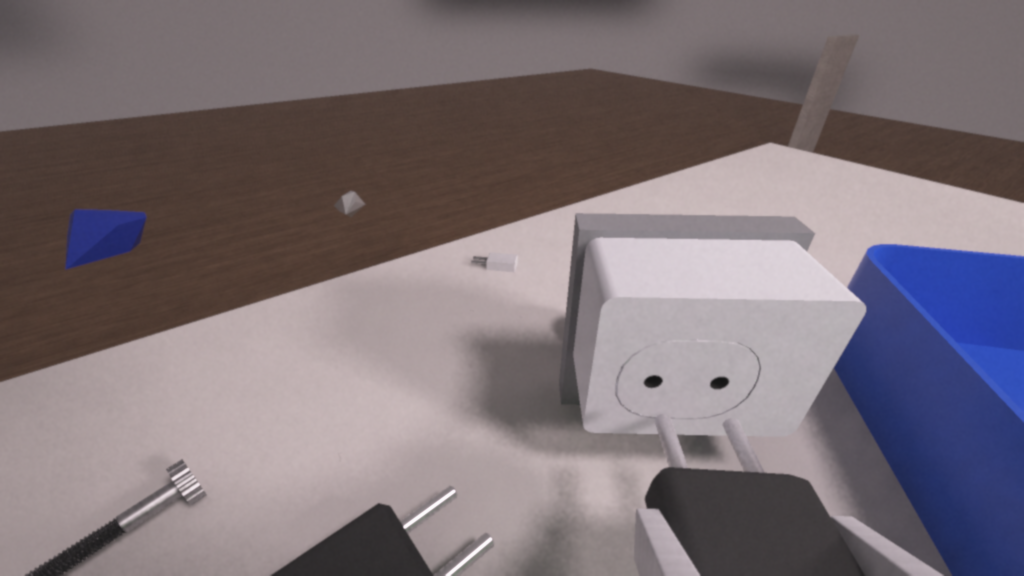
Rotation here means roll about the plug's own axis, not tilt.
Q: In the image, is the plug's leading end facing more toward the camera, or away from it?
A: away
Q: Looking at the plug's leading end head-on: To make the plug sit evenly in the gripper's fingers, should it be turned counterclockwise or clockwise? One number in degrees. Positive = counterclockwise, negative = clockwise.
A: -2
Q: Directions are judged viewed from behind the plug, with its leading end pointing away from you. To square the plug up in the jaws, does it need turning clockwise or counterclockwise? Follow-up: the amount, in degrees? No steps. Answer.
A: 2° counterclockwise
